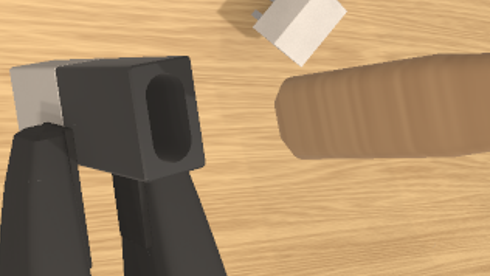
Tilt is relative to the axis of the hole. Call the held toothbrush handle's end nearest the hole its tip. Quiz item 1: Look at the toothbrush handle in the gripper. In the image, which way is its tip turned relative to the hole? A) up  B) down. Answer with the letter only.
B
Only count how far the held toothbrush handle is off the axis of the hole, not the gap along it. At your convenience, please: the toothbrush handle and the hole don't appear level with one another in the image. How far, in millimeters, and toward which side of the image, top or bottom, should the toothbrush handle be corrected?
Toward the bottom, 1.6 mm
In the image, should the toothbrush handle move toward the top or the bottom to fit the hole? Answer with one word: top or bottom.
bottom
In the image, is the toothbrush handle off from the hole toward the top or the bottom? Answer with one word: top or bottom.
top
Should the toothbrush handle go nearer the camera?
Yes
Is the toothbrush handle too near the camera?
No
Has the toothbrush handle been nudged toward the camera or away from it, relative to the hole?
Away from it
